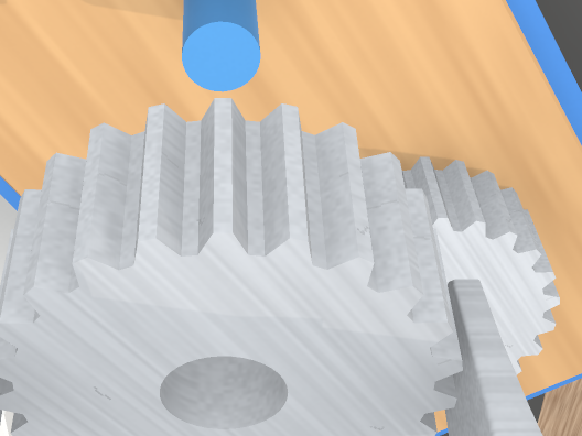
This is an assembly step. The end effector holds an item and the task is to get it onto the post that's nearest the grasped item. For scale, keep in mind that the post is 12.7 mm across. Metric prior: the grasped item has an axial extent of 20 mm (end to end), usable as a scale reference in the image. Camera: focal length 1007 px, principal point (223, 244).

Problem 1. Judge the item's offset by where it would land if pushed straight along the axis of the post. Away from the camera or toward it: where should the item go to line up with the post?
Toward it
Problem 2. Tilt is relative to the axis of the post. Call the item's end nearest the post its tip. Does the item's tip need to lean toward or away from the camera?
It needs to lean away from the camera.
